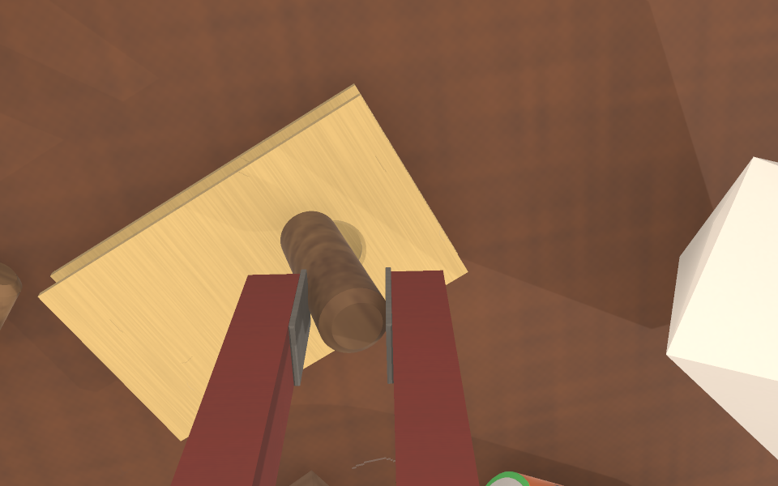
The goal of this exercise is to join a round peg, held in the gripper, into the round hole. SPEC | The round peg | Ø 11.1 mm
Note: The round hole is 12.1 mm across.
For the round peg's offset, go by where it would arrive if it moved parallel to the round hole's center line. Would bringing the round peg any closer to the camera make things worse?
Yes
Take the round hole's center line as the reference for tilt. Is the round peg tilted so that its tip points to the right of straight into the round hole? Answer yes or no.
no
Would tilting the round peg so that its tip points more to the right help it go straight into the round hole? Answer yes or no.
yes
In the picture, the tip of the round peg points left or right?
left
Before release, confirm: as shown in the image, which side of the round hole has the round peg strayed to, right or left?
Left
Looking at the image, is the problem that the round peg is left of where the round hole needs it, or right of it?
It's left of it.
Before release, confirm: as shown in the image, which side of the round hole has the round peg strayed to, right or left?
Left
